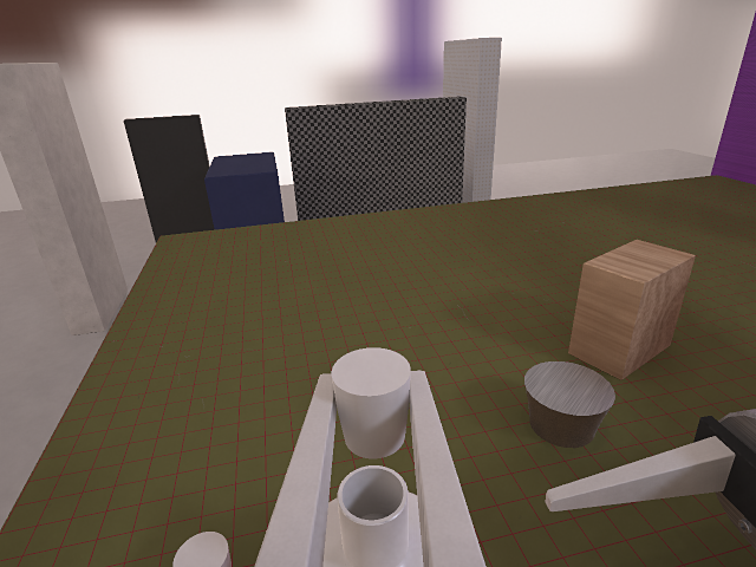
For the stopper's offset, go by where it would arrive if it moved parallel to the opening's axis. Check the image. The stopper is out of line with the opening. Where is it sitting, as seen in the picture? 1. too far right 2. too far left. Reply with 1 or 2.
1

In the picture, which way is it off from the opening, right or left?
right

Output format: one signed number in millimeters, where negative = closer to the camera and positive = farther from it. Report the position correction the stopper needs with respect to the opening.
6.3

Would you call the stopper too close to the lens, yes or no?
Yes
